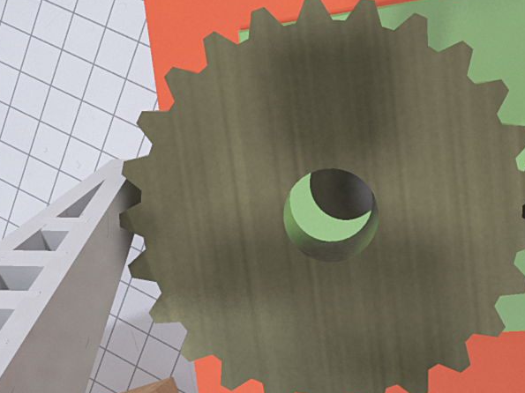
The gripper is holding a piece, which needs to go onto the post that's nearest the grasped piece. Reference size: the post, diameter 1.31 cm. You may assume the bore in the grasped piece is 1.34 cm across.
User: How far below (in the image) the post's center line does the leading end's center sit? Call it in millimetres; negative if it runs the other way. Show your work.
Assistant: Leading end at (331, 200), post at (344, 183)
Gap along the axis ≈ 11.6 mm
Pushed straight on, it lands at (348, 193)
Its miss has a component of 9.9 px toward the bottom of the picture
Scale that way ≈ 5.6 px/mm
Offset = 9.9 / 5.6 = 1.8 mm
Answer: 1.8
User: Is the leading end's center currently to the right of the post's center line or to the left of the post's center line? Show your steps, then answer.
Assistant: Leading end at (331, 200), post at (344, 183)
Gap along the axis ≈ 11.6 mm
Pushed straight on, it lands at (348, 193)
Its miss has a component of 3.4 px to the right
Scale that way ≈ 5.48 px/mm
Offset = 3.4 / 5.48 = 0.6 mm
Answer: right
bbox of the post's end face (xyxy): [309, 147, 380, 220]
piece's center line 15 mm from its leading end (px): (331, 215)
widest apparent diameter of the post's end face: 73 px
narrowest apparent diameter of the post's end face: 71 px
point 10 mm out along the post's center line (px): (330, 188)
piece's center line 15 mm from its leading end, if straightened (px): (304, 211)
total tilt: 15°
